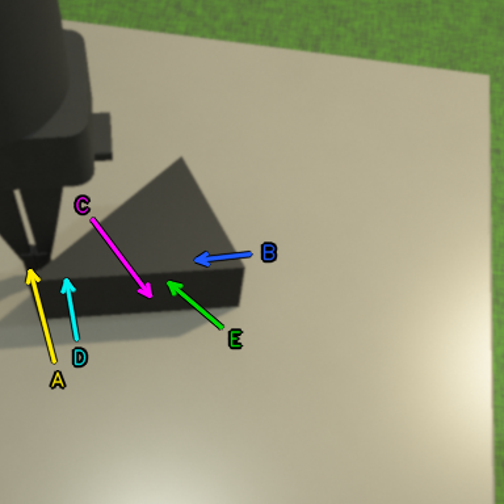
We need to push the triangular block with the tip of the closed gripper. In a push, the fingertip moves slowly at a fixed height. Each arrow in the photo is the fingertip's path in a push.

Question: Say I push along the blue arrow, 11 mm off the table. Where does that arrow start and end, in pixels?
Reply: From [249, 254] to [196, 260]

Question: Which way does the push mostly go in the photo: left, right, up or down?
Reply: left

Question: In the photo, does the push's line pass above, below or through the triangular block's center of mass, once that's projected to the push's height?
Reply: Through it

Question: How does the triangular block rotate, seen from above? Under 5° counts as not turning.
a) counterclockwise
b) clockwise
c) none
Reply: c
